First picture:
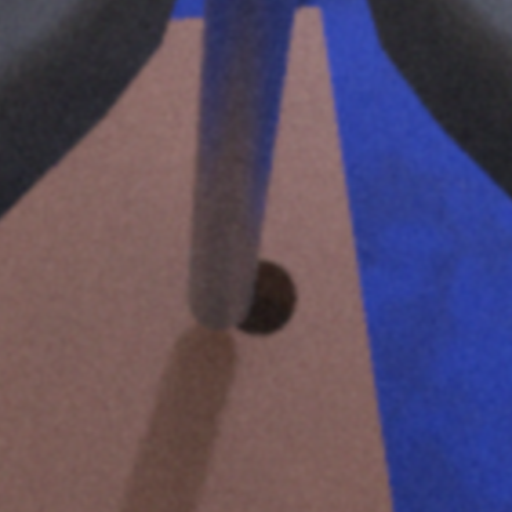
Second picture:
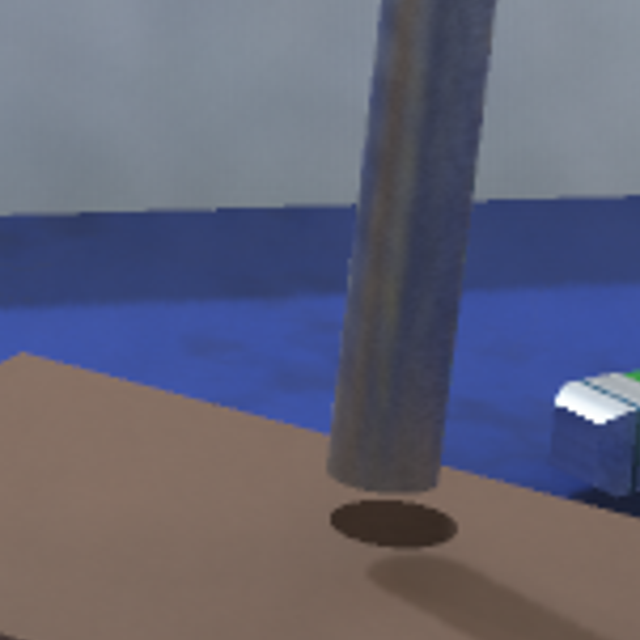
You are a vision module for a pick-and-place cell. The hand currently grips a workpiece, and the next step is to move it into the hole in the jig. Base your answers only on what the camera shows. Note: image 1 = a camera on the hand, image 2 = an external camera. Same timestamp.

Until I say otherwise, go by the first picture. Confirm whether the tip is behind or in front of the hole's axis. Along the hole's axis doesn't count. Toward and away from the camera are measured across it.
in front
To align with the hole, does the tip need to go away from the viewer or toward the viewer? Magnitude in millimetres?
1.5 mm away
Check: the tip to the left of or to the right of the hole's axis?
left
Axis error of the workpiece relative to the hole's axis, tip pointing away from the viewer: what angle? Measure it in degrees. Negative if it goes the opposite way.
0
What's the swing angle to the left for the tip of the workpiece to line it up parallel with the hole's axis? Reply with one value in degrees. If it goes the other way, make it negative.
-3
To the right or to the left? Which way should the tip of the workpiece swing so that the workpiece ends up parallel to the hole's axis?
right
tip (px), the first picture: (219, 295)
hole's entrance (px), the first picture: (259, 297)
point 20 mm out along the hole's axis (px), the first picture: (260, 233)
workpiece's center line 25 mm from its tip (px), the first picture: (228, 210)
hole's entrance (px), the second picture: (393, 523)
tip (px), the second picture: (382, 475)
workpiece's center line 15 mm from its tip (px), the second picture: (406, 270)
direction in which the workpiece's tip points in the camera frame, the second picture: [-0.11, 0.97, 0.22]
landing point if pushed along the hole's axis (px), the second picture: (375, 548)
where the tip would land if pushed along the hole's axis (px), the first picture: (220, 311)
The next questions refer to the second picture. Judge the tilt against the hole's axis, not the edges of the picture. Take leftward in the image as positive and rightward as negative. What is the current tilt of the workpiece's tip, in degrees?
2°
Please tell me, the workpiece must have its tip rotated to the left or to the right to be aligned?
To the right.
